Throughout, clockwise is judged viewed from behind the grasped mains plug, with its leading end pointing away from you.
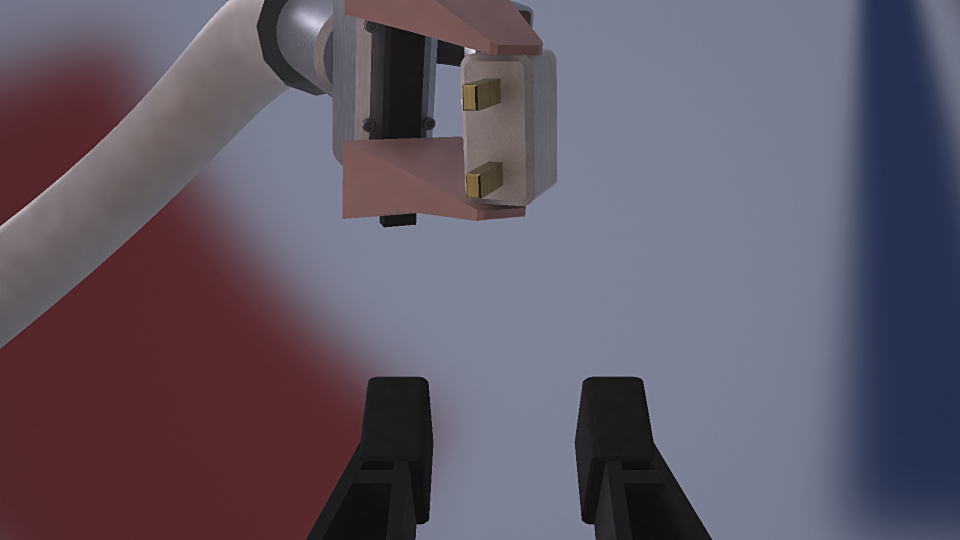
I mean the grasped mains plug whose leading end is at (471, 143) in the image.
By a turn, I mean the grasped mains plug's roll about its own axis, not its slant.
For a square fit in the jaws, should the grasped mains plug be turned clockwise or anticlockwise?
anticlockwise
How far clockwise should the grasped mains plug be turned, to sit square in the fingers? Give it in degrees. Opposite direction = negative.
-8
